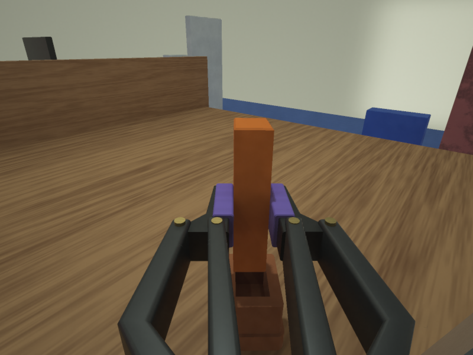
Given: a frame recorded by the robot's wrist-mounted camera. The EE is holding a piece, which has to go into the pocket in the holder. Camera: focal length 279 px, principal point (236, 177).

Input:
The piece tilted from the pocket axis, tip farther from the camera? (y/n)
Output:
No
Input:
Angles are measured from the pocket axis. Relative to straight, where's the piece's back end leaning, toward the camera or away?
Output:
It's leaning away from the camera.
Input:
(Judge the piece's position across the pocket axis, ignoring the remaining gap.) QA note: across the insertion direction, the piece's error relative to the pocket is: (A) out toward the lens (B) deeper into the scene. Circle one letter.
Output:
B
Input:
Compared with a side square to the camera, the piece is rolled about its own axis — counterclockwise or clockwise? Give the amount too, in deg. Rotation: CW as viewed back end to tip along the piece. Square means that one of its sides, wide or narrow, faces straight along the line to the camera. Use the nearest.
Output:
4° counterclockwise
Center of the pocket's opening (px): (251, 277)
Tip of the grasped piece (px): (248, 257)
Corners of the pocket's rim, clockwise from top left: (235, 260), (264, 260), (270, 296), (235, 296)
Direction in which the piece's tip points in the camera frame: [-0.01, 0.93, 0.37]
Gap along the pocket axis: 12.5 mm
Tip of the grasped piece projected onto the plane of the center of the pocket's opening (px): (247, 273)
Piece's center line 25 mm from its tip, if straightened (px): (249, 221)
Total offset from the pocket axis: 4.0 mm
